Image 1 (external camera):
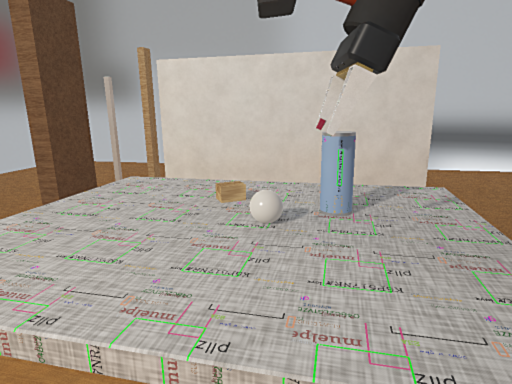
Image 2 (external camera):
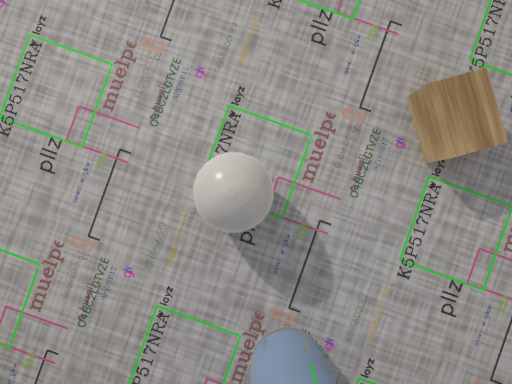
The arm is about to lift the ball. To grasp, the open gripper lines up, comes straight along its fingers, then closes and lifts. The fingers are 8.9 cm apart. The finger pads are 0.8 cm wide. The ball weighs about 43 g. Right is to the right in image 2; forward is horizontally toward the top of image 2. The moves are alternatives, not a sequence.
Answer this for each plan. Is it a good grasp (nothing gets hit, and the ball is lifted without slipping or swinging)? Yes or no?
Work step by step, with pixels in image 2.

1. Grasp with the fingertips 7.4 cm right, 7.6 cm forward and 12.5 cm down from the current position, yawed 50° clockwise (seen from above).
Open fingertips: (196, 116) and (265, 229)
Their height above the table: 1.8 cm
Way in: clear.
The fingers overlap it by 3.5 cm from their tips.
Width at the pads: 5.0 cm
Once gripped, the pads press on it head-on.
Weight: about 43 g
Center of mass: (233, 192)
The pads can hold that.
Answer: Yes

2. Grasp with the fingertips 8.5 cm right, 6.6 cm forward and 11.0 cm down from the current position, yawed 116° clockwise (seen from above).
Open fingertips: (206, 245) and (287, 128)
Their height above the table: 3.4 cm
Way in: clear.
The fingers overlap it by 2.0 cm from their tips.
Width at the pads: 4.8 cm
Once gripped, the pads press on it about 10° from head-on.
Weight: about 43 g
Center of mass: (233, 192)
The pads can hold that.
Answer: Yes

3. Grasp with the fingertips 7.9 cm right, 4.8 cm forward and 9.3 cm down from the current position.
Open fingertips: (159, 206) and (312, 228)
Their height above the table: 5.1 cm
Way in: clear.
Between the pads: nothing. They close 0.3 cm short of it.
Answer: No

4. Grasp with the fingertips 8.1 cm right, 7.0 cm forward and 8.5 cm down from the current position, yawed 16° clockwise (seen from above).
Open fingertips: (165, 146) and (311, 212)
Their height above the table: 5.8 cm
Way in: clear.
Between the pads: nothing. They close 0.7 cm short of it.
Answer: No

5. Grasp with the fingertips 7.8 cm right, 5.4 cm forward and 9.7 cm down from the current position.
Open fingertips: (160, 196) and (310, 218)
Their height above the table: 4.6 cm
Way in: clear.
The fingers overlap it by 0.4 cm from their tips.
They meet a corner or a slope.
That's too steep for friction to hold.
Answer: No

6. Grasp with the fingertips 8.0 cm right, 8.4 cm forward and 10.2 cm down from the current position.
Open fingertips: (166, 147) and (312, 168)
Their height above the table: 4.1 cm
Way in: clear.
The fingers overlap it by 0.8 cm from their tips.
They only catch its edge, so the first finger pushes it aside.
Answer: No
